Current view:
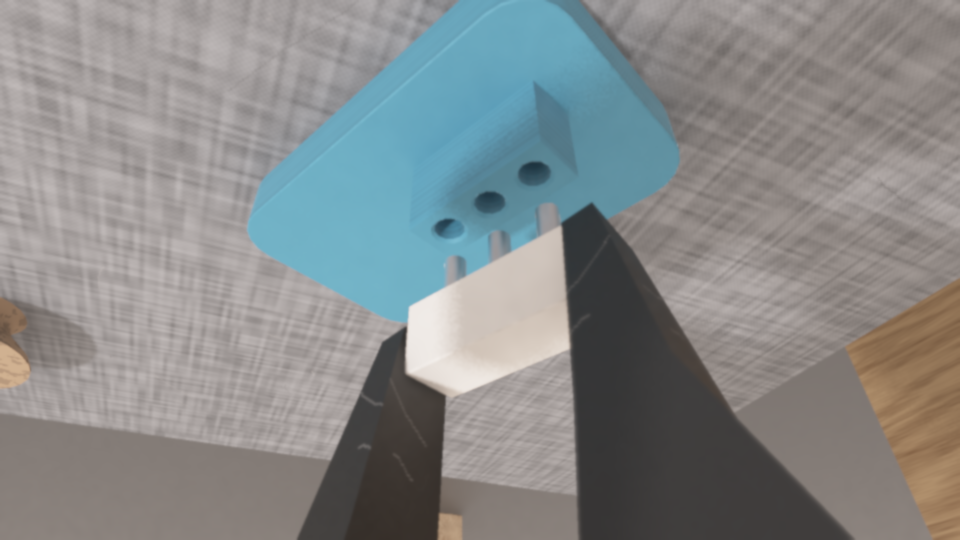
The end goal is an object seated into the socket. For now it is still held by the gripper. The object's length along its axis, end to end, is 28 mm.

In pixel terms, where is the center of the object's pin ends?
(499, 238)

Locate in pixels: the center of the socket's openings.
(490, 205)

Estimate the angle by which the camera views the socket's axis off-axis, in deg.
45 degrees

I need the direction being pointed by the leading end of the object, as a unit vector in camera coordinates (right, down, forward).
[-0.01, -0.78, 0.63]

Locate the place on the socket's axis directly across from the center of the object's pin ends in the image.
(490, 232)

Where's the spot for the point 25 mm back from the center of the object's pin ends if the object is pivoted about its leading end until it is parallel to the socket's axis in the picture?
(503, 341)

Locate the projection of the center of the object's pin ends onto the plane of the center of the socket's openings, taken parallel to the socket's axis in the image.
(497, 210)

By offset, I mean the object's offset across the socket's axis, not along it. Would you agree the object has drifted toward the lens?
No

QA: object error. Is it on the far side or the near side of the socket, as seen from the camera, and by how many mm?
Far side, 1.8 mm

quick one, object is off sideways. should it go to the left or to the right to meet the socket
to the left

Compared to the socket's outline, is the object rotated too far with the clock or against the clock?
with

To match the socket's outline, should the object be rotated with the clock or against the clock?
against
